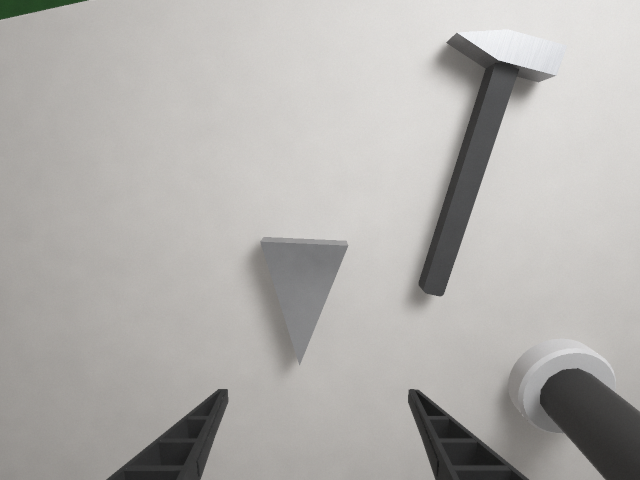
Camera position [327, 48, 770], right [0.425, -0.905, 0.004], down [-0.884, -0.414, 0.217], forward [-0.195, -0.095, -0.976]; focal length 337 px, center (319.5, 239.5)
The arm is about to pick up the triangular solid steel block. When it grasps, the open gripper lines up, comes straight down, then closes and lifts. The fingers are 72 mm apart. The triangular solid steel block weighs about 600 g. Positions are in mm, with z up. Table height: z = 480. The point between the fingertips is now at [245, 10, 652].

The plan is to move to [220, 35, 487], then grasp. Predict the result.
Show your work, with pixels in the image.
Open fingertips: [239, 282] and [320, 283]
Their height above the table: 7 mm
Way in: a finger hits the triangular solid steel block at [321, 290].
Answer: A finger hits the triangular solid steel block on the way in.

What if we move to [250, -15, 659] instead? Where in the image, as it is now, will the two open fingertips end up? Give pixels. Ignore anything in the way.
[289, 421] and [476, 421]

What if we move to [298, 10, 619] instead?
[288, 258] and [443, 258]

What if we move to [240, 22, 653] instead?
[195, 396] and [376, 396]

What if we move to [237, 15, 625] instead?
[227, 367] and [377, 367]

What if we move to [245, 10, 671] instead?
[213, 432] and [422, 432]

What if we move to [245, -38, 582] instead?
[331, 348] and [447, 348]
